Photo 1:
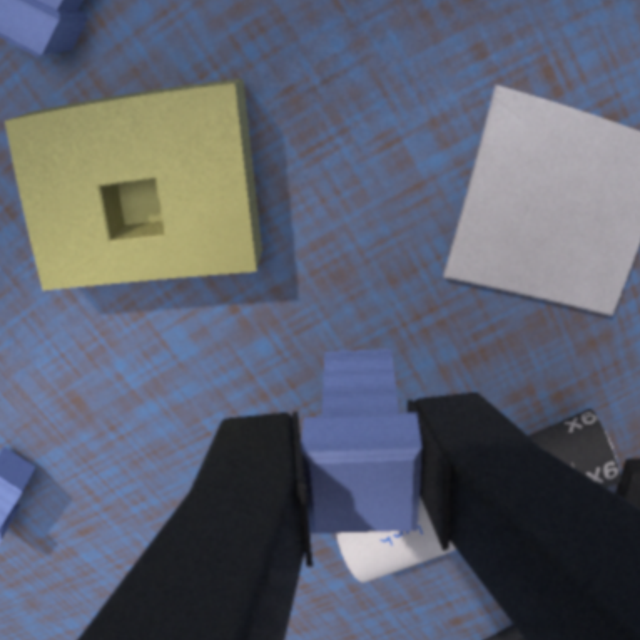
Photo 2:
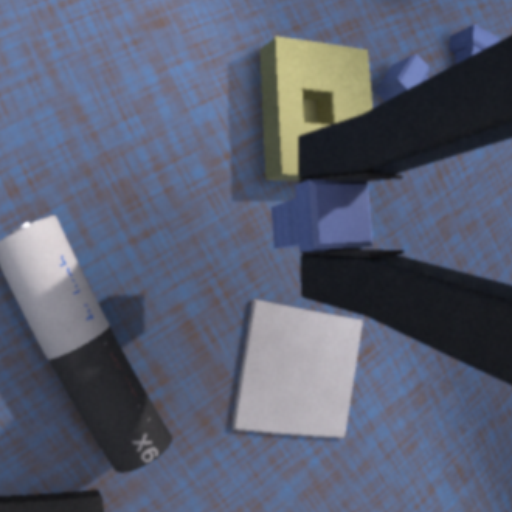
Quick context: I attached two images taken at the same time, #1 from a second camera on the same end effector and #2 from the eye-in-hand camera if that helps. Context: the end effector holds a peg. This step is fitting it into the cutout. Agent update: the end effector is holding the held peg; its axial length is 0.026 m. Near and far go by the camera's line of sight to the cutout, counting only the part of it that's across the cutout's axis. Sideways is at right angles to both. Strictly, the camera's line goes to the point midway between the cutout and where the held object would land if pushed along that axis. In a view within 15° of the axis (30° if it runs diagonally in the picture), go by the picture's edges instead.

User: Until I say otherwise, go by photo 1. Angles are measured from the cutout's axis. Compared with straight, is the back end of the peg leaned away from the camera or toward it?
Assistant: Away from the camera
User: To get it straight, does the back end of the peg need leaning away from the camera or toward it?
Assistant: Toward the camera
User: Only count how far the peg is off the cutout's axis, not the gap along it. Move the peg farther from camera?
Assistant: No
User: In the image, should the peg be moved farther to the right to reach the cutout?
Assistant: No
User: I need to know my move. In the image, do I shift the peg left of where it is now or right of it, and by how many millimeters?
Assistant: Left of it, 44.2 mm
